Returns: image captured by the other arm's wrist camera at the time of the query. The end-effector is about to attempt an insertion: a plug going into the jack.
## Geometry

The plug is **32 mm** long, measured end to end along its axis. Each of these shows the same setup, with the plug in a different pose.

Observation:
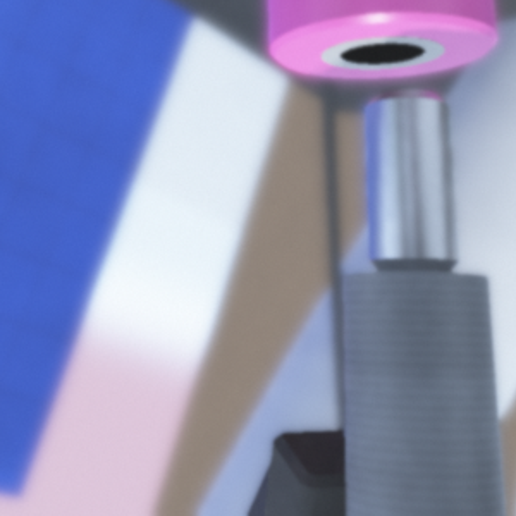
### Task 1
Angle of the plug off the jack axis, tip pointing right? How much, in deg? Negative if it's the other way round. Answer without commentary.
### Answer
+2

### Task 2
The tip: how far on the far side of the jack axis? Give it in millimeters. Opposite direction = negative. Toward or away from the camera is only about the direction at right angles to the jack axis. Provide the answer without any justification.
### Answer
-1

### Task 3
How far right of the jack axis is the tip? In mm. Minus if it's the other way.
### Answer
+1

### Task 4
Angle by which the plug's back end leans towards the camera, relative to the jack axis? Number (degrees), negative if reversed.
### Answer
+2
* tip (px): (406, 95)
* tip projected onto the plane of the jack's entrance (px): (402, 46)

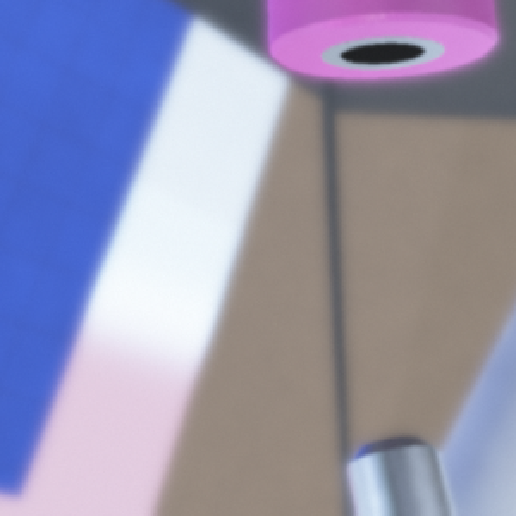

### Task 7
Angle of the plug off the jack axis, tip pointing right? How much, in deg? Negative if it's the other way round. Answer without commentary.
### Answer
-10

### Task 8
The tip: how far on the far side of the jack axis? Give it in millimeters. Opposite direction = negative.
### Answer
0

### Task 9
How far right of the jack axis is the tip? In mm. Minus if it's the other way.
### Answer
-1

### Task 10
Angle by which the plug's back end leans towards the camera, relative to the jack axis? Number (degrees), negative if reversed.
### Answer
+19
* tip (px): (389, 444)
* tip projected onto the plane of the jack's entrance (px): (364, 53)

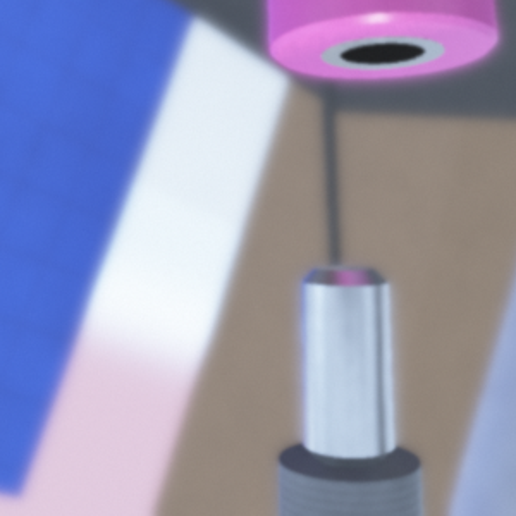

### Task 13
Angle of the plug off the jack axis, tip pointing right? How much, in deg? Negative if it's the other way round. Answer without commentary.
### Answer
+2

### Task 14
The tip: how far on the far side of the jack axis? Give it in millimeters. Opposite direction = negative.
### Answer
0

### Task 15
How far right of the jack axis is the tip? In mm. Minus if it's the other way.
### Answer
-3

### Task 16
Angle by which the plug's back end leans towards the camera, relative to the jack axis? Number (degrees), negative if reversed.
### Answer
-8
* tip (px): (344, 267)
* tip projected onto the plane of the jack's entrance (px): (333, 56)

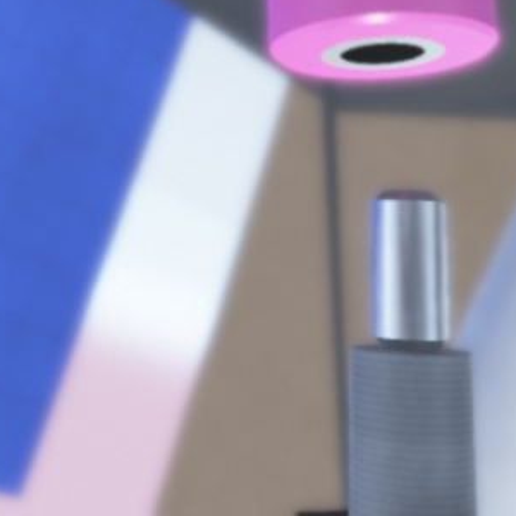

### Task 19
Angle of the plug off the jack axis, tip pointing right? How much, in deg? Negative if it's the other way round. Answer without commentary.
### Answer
+3

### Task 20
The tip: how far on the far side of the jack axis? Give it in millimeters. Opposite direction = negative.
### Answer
+11

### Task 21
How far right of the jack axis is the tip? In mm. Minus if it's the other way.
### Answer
+1

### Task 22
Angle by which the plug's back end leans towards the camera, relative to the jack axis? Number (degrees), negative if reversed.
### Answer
-2
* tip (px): (407, 191)
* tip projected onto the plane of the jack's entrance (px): (399, 87)
